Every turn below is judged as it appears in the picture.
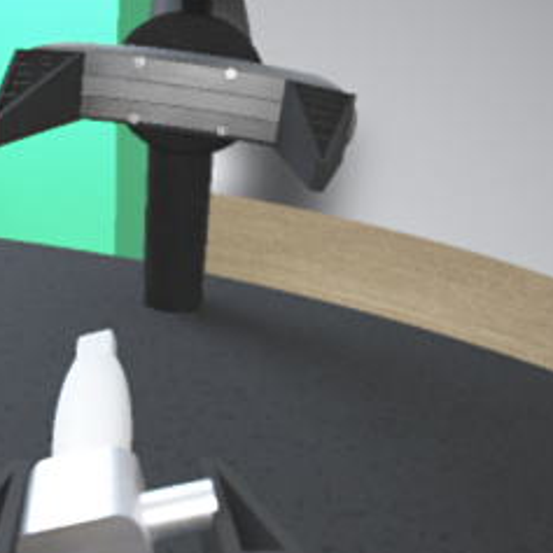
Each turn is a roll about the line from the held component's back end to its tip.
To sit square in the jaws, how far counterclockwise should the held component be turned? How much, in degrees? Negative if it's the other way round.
-14
